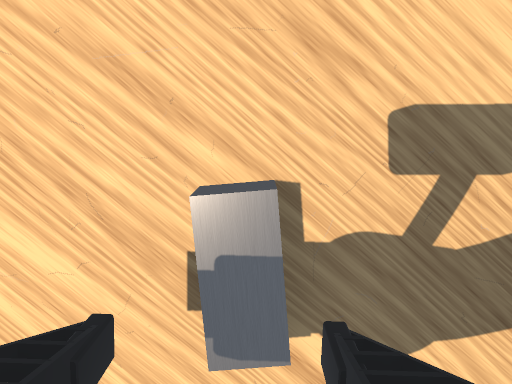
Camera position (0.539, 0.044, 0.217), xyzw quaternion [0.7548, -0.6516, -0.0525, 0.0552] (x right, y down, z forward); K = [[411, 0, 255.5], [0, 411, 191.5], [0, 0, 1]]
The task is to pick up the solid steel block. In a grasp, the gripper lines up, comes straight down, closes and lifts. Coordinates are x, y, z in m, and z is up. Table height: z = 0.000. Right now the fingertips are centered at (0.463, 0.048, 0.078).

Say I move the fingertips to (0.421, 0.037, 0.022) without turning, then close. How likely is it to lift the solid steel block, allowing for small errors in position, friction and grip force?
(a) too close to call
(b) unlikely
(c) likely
a

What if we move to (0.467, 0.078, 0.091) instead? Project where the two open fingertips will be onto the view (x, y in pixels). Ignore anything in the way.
(10, 330) and (239, 338)
